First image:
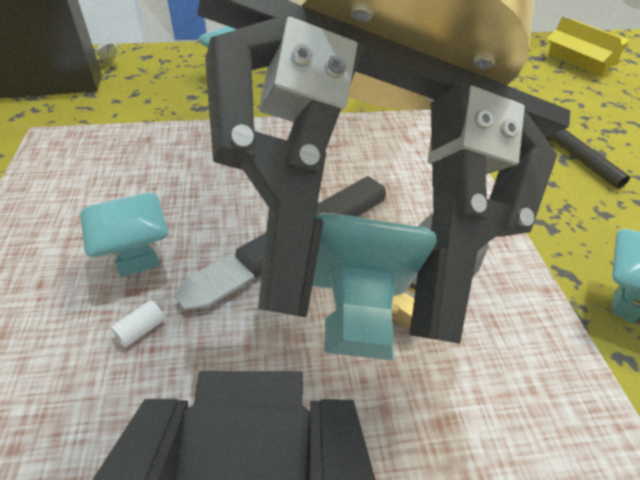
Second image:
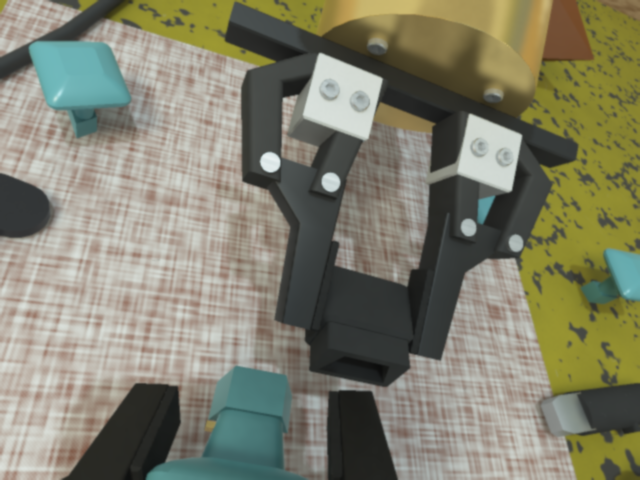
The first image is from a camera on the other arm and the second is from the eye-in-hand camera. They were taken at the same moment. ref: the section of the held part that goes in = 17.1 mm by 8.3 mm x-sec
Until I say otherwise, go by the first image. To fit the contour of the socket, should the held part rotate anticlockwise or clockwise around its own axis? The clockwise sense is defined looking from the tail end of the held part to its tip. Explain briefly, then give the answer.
Across its tip, its midline runs from [330, 346] to [396, 354]
Matched to the socket, that would run from [329, 348] to [397, 352]
So it's rolled about 8° anticlockwise
Answer: clockwise
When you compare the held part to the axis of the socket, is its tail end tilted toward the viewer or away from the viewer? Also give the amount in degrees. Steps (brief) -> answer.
Tip at [363, 350]
30 mm back along its center line: [362, 244]
If it were straight, that would be at [356, 244]
The difference has a component of 0.3 px toward the viewer
At about 2.25 px/mm, that's 0.3 / 2.25 = 0.1 mm
Its tail end leans asin(0.1 / 30) = 0° that way
Answer: 0°
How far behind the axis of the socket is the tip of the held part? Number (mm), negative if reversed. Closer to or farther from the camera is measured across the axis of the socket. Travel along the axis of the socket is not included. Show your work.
The first image: tip at [363, 350], socket at [253, 382]
The second image: tip at [258, 378], socket at [359, 369]
Let g be the gap along the axis, d the offset away from the first image's camera, and s the offset to the right in the first image
s ≈ 24.7 mm
In the first image it looks 8.0 mm out along the axis: 0.94 g - 0.34 d + 0.04 s = 8.0
In the second image it looks 1.8 mm out along the axis: 0.9 g + 0.39 d - 0.2 s = 1.8
Solving: g = 7.5 mm, d = 0.0 mm
Answer: 0.0
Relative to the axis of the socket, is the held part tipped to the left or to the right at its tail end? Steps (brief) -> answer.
Tip at [363, 350]
30 mm back along its center line: [362, 244]
If it were straight, that would be at [356, 244]
The difference has a component of 6.1 px to the right
At about 3.74 px/mm, that's 6.1 / 3.74 = 1.6 mm
Its tail end leans asin(1.6 / 30) = 3° that way, so its tip points to the left
Answer: right
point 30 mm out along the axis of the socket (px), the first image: [262, 267]
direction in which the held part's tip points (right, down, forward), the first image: [-0.05, 0.80, -0.60]
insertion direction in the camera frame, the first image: [0.01, 0.80, -0.60]
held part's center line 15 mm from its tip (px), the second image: [245, 449]
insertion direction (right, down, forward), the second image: [0.03, -0.75, 0.66]
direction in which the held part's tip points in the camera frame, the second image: [0.08, -0.73, 0.68]
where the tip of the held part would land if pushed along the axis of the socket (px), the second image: [262, 347]
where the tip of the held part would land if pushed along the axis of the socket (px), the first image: [365, 382]
